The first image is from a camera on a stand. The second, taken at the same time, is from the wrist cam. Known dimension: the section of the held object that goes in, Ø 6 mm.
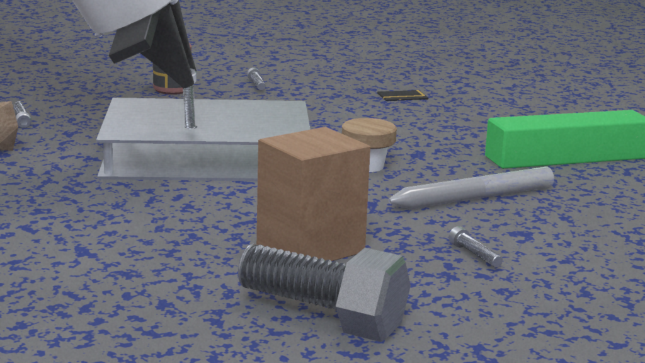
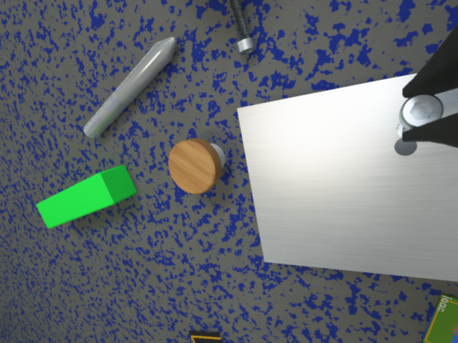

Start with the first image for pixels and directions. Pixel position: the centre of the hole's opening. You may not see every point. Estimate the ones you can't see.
(190, 126)

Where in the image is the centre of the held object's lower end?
(190, 126)

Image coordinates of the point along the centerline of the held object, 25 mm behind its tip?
(188, 88)

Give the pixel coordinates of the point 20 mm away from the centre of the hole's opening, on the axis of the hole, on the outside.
(190, 92)

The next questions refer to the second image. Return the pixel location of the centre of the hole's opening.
(405, 146)

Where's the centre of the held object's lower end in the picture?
(405, 129)

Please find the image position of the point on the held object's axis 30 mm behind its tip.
(418, 114)

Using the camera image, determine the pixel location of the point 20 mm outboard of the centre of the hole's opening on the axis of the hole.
(412, 158)

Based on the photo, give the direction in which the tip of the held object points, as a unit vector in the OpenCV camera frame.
[0.46, 0.00, 0.89]

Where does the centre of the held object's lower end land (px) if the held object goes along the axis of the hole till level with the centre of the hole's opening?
(404, 128)

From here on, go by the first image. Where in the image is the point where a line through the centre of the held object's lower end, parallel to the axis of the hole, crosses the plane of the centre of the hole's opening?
(190, 130)

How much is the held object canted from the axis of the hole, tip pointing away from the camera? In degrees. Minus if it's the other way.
16

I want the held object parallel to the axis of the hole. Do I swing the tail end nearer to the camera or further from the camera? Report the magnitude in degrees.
Further, 16°

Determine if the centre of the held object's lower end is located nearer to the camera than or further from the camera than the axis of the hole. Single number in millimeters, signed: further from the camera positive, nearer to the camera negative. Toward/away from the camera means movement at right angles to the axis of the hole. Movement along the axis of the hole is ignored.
-6.9

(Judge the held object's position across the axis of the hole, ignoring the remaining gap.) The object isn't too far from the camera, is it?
No, it isn't.

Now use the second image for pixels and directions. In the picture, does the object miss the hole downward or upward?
It misses upward in the picture.

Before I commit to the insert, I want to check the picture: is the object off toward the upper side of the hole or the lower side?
It's off toward the upper side in the picture.
